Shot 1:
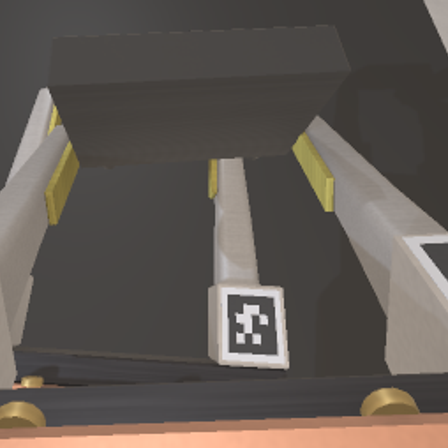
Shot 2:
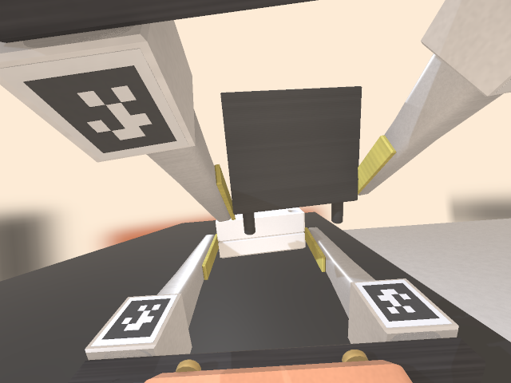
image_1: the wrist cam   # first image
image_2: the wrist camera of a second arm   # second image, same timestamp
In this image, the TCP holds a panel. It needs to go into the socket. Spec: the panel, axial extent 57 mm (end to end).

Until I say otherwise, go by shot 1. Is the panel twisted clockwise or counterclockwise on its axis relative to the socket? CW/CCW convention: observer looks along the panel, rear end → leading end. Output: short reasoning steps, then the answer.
Across its leading end, its midline runs from (101, 161) to (258, 151)
Matched to the socket, that would run from (101, 158) to (259, 154)
So it's rolled about 2° counterclockwise
Final answer: counterclockwise
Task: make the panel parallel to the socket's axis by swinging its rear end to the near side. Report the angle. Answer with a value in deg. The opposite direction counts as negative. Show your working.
Leading end at (181, 156)
50 mm back along its center line: (196, 72)
If it were straight, that would be at (196, 72)
The difference has a component of 0.0 px to the far side
At about 4.46 px/mm, that's 0.0 / 4.46 = 0.0 mm
Its rear end leans asin(0.0 / 50) = 0° that way
Final answer: 0
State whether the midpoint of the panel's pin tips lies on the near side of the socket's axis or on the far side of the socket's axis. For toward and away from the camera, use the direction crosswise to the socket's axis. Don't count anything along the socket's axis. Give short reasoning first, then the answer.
Shot 1: leading end at (181, 156), socket at (136, 74)
Shot 2: leading end at (294, 227), socket at (259, 213)
Let g be the gap along the axis, d the offset away from shot 1's camera, and s the offset to the right in shot 1
s ≈ 14.7 mm
In shot 1 it looks -24.5 mm out along the axis: 0.48 g + 0.87 d - 0.09 s = -24.5
In shot 2 it looks -7.4 mm out along the axis: 0.94 g + 0.33 d + 0.01 s = -7.4
Solving: g = 1.6 mm, d = -27.5 mm
Final answer: near side
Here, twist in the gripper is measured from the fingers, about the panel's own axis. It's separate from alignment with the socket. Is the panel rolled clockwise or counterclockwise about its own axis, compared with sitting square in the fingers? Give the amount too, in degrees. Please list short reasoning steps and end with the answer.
Across its leading end, its midline runs from (101, 161) to (258, 151)
Square in the fingers, that would run from (101, 158) to (259, 154)
So it's rolled about 2° counterclockwise
Final answer: counterclockwise, 2 deg
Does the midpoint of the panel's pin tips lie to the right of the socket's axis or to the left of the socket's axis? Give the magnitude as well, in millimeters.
right, 14.7 mm
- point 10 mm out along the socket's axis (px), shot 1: (135, 59)
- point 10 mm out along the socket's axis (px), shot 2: (258, 197)
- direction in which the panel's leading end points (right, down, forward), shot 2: [0.08, 0.97, 0.22]
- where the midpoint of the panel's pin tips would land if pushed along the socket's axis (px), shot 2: (294, 230)
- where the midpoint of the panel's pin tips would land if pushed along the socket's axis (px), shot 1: (180, 158)
